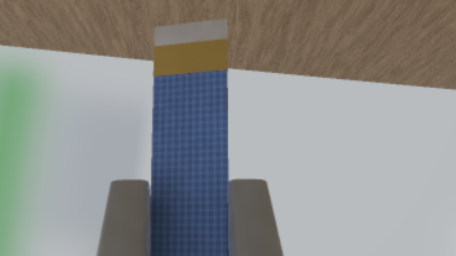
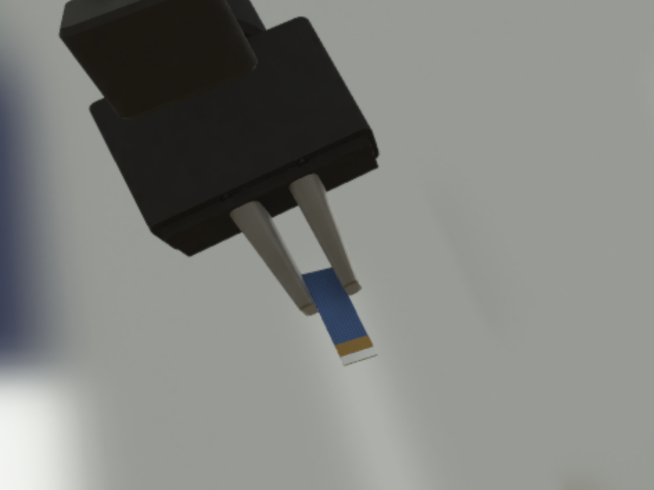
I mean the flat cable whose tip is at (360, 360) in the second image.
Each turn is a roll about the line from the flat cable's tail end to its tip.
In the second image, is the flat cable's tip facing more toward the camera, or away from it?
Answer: toward
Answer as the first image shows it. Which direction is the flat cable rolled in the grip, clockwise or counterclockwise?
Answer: counterclockwise
